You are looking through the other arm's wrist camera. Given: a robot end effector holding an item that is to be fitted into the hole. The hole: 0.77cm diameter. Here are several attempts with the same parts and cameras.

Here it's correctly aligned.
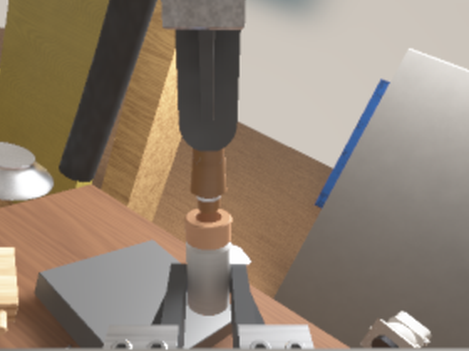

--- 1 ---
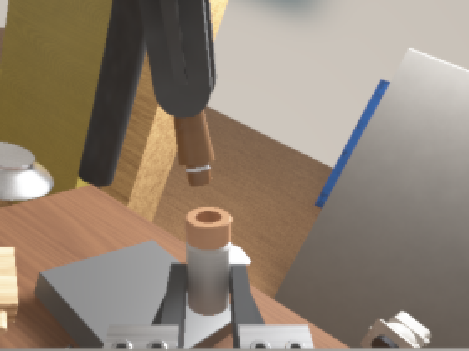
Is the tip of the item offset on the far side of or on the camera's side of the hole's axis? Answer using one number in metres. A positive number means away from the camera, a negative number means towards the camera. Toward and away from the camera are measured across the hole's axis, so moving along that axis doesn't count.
0.0002

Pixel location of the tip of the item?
(200, 184)

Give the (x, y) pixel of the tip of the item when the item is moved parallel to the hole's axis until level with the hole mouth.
(200, 216)

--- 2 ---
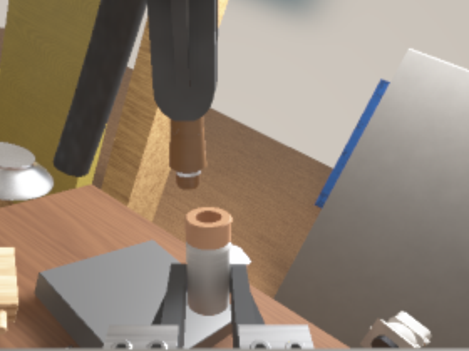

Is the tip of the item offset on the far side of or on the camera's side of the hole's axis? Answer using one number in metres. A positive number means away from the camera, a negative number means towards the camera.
-0.0007

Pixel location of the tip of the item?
(188, 185)

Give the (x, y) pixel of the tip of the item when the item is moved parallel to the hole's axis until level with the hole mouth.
(189, 218)

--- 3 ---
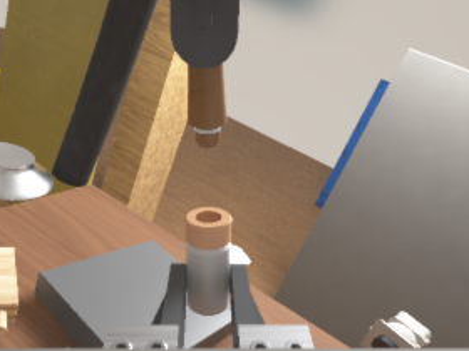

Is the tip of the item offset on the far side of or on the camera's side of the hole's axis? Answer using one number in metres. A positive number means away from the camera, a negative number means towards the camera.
-0.0003

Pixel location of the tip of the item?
(208, 143)

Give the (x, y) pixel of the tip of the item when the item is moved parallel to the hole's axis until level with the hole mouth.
(208, 217)

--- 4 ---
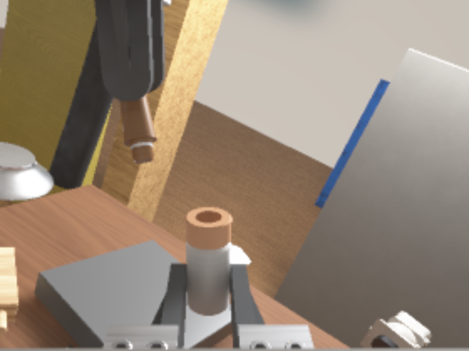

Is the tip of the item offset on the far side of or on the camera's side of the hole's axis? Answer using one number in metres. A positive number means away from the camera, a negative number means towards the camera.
0.0151

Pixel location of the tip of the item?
(144, 161)

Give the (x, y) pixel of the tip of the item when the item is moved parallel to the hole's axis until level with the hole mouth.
(146, 197)

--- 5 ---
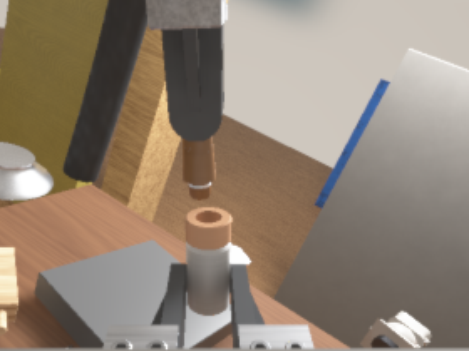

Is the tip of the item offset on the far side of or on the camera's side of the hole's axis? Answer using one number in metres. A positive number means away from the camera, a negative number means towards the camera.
0.0096

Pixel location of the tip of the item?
(200, 196)

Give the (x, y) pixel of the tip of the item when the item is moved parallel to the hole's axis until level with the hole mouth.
(200, 202)
